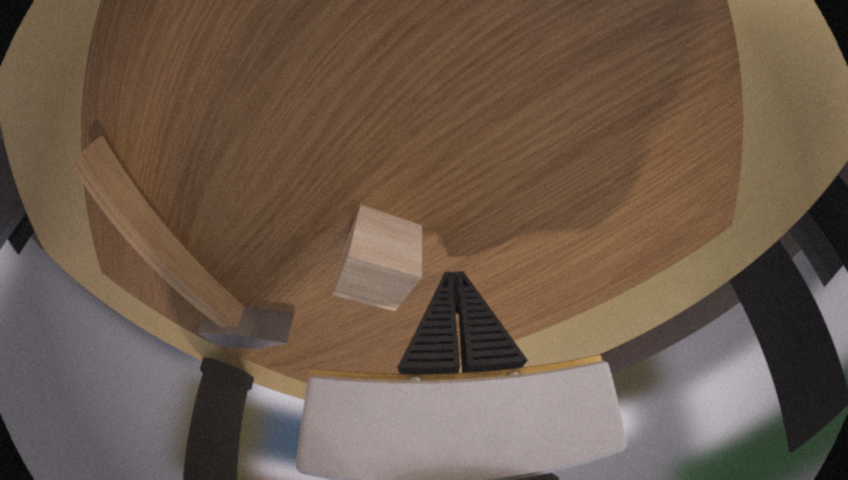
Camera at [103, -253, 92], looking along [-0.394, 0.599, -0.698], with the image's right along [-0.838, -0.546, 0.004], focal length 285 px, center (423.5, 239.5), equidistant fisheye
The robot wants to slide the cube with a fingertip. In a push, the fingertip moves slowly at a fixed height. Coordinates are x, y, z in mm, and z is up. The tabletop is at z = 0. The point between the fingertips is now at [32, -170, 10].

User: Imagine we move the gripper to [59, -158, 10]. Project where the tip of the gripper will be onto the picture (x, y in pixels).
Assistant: [391, 270]

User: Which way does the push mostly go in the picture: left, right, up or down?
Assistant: left

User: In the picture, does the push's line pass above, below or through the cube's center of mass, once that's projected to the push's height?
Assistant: Below it

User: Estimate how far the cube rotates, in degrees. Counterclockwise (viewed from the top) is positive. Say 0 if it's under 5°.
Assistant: -36
